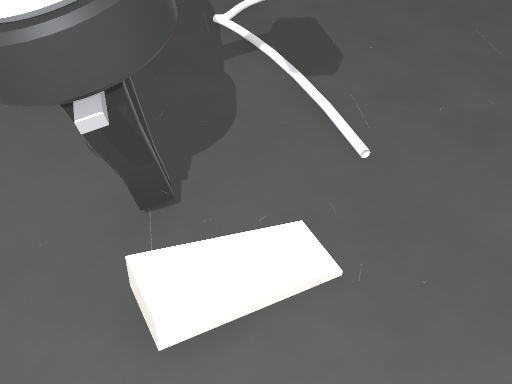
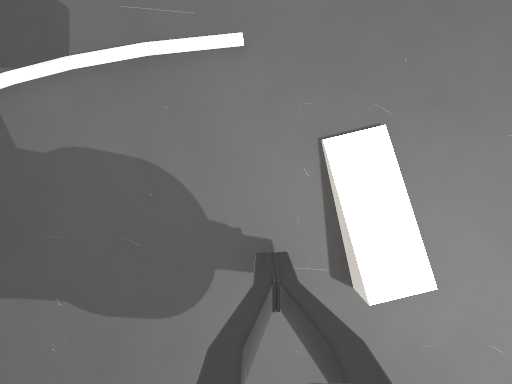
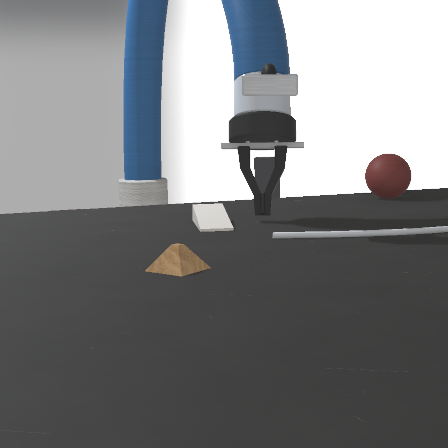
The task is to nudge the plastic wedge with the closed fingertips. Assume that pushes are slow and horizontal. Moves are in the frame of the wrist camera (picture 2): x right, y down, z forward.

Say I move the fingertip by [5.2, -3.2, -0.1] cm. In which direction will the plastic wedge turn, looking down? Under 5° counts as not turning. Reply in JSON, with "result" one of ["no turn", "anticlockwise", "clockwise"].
{"result": "clockwise"}
